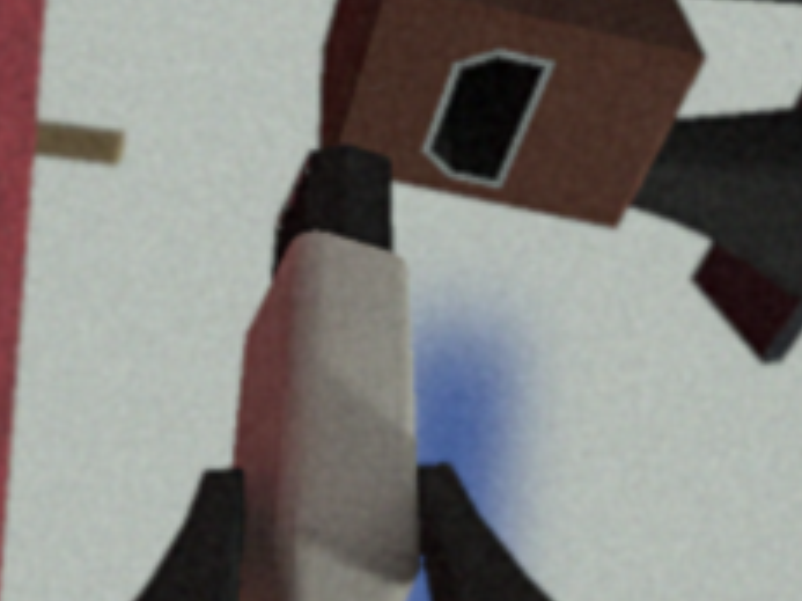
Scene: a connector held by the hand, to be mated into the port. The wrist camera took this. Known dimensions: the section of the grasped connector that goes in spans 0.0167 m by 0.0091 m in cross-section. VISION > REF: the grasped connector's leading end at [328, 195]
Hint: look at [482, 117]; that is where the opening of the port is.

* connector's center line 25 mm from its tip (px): [322, 354]
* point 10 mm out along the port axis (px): [490, 164]
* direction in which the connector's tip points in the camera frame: [0.04, -0.68, 0.73]
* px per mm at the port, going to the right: 8.2
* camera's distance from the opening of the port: 14.2 cm
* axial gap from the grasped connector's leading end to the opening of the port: 10.1 mm
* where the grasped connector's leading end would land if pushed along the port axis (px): [329, 148]
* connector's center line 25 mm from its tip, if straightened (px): [324, 341]
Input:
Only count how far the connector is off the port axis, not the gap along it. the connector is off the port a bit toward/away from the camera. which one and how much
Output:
away, 2.6 mm
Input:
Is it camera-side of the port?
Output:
No.
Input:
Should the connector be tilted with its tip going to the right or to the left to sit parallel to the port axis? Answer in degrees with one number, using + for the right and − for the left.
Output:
-1
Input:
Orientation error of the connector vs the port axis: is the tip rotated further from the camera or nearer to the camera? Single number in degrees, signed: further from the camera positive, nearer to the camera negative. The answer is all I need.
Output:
-4
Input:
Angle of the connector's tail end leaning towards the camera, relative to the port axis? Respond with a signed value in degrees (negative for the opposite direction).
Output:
-4
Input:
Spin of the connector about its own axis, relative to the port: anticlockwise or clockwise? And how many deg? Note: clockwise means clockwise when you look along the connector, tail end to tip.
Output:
7° clockwise
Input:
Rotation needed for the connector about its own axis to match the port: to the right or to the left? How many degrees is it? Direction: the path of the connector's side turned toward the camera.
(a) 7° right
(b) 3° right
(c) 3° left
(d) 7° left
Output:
d
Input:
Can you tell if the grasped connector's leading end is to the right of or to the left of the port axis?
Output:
left
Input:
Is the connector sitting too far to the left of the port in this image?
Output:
Yes
